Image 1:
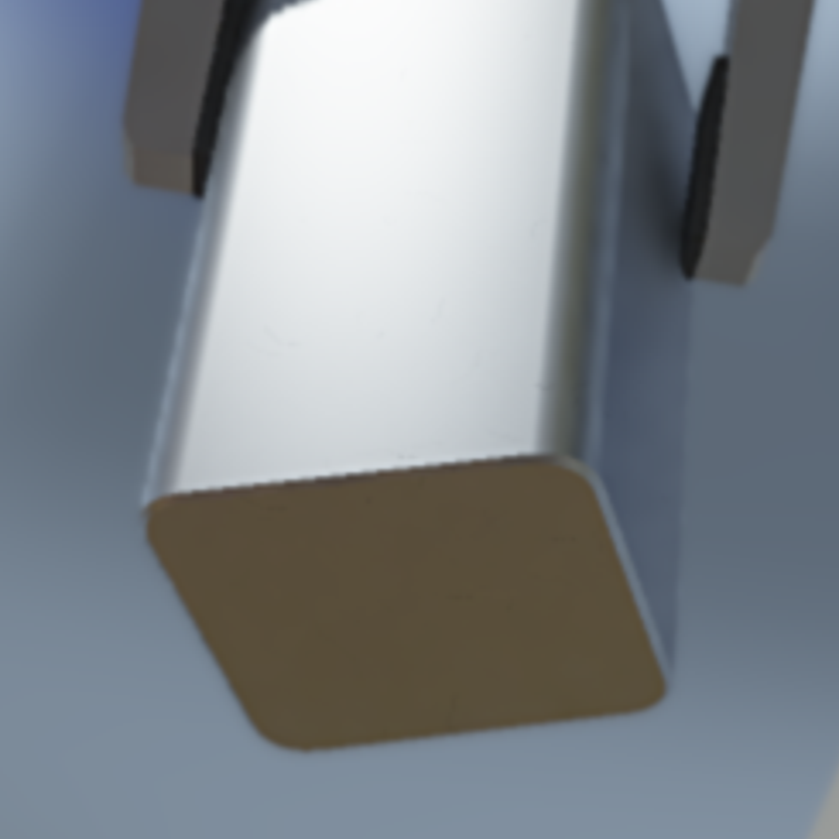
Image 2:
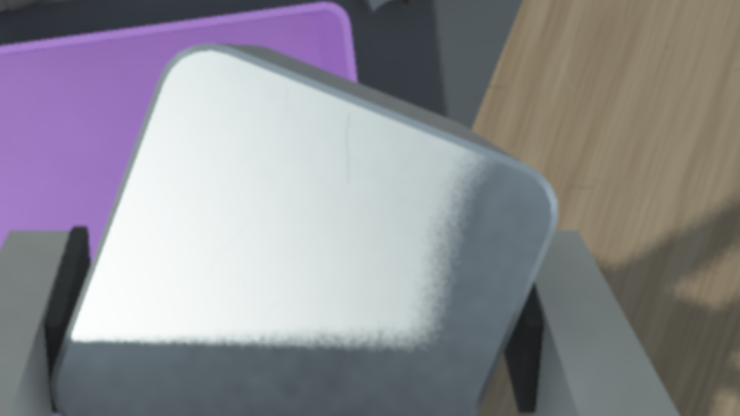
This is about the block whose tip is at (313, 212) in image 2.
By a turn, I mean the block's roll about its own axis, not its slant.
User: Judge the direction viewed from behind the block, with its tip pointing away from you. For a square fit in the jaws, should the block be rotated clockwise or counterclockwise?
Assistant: Counterclockwise
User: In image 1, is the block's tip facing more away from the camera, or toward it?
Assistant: Toward
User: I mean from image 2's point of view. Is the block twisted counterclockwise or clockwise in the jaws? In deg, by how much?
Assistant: 21 deg clockwise
